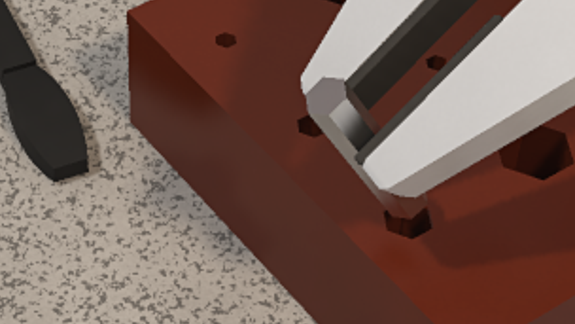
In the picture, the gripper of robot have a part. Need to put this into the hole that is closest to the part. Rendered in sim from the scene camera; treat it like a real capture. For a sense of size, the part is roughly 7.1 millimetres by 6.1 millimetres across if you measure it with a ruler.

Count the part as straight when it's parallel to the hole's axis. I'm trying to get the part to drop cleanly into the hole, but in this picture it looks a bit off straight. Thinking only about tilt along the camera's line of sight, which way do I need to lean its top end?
Away from the camera

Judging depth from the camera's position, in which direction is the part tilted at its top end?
Toward the camera's position

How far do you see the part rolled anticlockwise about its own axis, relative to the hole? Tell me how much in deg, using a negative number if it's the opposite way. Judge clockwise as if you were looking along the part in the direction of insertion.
-2.1

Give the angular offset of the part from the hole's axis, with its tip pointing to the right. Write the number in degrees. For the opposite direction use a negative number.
26.7

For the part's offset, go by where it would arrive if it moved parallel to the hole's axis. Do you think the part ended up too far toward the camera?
Yes

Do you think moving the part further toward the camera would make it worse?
Yes

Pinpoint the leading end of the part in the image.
x=408, y=200

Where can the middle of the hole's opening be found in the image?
x=408, y=219

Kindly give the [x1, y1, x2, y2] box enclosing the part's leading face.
[389, 183, 427, 218]

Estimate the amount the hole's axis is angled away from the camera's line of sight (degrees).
42.0

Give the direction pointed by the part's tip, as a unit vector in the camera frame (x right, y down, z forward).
[0.46, 0.47, 0.75]

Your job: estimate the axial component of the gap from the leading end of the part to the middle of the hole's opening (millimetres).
7
